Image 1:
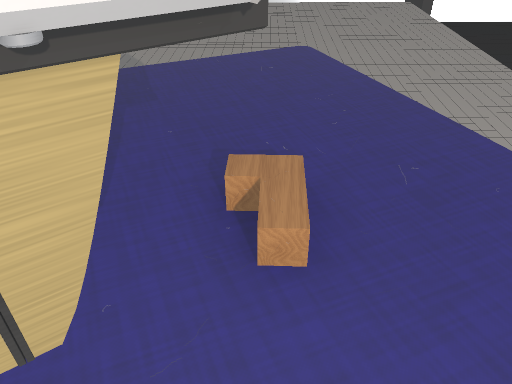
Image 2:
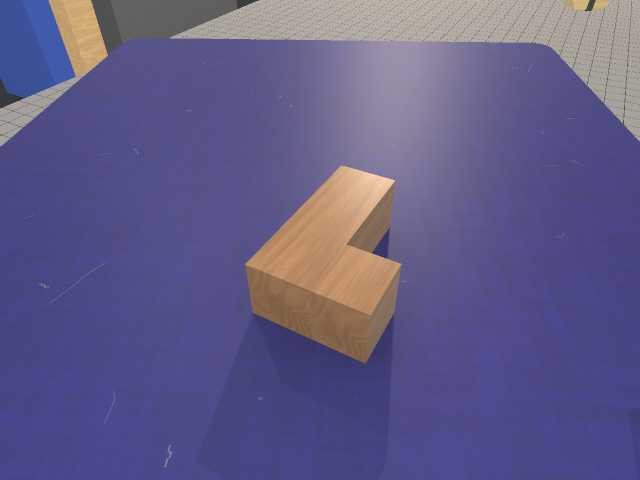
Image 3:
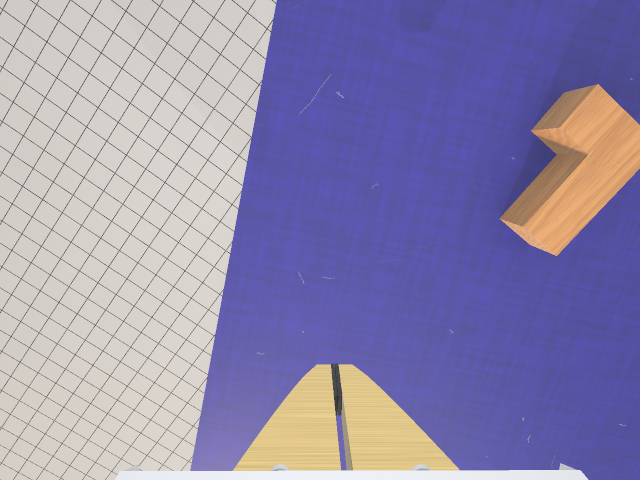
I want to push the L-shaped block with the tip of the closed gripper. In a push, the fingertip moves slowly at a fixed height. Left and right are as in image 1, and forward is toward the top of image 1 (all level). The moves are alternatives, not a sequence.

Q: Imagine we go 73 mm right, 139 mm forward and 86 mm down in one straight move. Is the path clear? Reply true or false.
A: false

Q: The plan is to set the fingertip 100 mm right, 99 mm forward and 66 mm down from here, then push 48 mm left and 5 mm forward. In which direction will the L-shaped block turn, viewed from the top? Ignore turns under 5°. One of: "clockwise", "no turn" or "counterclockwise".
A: clockwise
